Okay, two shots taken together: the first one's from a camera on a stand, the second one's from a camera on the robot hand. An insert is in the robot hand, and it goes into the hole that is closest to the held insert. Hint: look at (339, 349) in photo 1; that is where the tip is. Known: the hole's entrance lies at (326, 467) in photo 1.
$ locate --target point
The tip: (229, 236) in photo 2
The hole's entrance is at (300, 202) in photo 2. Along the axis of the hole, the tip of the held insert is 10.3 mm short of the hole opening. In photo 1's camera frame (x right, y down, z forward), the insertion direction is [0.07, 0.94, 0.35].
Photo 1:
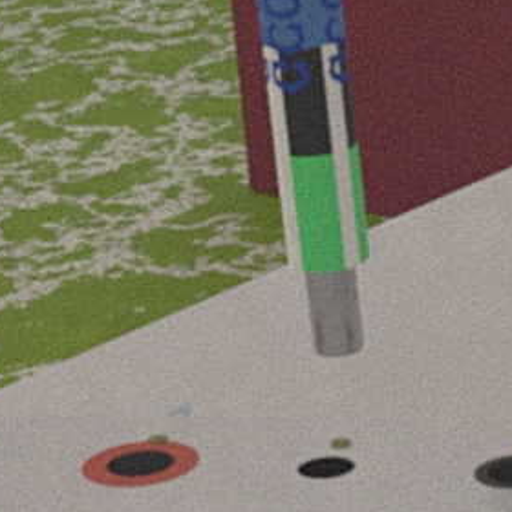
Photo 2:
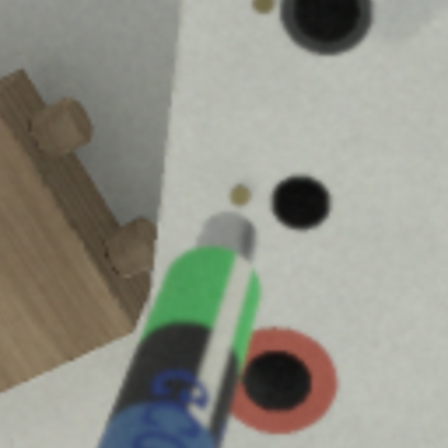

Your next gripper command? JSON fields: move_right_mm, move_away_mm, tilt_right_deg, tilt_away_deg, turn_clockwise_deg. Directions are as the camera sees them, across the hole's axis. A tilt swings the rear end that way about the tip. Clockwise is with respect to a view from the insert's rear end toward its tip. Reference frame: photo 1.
{"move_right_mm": -2.3, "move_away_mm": -4.8, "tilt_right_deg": 1, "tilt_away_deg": -1, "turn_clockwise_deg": 0}
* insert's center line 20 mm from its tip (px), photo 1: (316, 151)
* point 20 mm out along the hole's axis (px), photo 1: (307, 272)
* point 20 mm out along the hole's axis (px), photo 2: (277, 308)
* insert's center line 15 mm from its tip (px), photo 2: (199, 327)
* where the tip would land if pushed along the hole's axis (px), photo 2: (245, 187)
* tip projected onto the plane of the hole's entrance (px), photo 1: (348, 446)
